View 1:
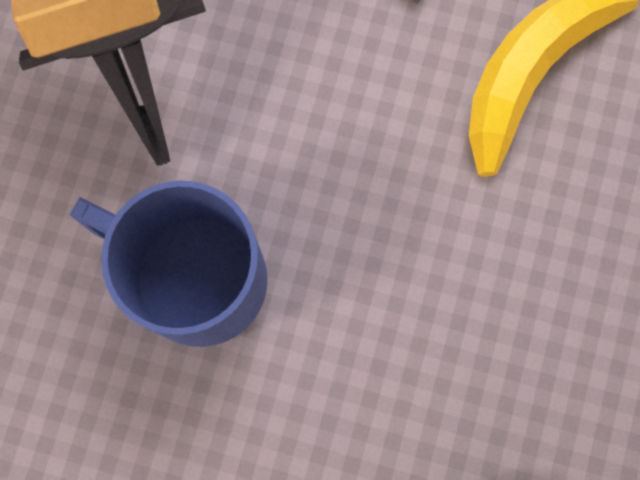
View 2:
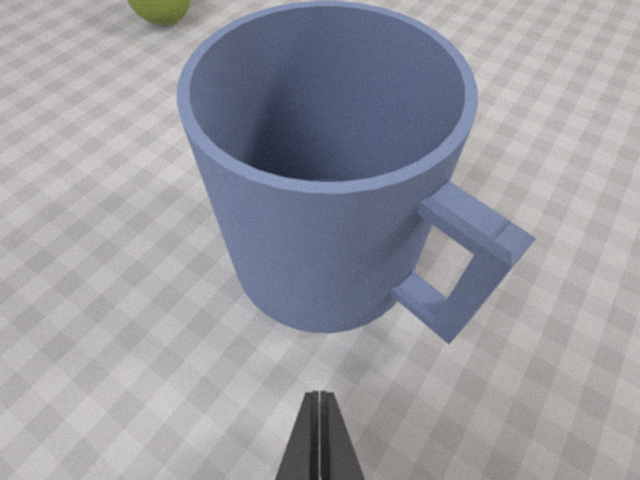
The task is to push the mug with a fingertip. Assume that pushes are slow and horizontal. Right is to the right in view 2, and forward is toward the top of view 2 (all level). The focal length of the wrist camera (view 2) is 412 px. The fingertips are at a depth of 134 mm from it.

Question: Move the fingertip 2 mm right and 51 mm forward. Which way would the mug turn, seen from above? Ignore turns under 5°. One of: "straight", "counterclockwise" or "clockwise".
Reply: straight

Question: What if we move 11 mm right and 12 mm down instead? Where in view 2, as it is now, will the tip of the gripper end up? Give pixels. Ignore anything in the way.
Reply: (350, 417)

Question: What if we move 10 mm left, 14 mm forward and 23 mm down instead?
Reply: (295, 383)

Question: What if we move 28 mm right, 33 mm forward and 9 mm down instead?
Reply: (393, 323)

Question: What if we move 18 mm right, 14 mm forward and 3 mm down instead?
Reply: (370, 369)

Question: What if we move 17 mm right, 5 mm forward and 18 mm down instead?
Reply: (365, 405)
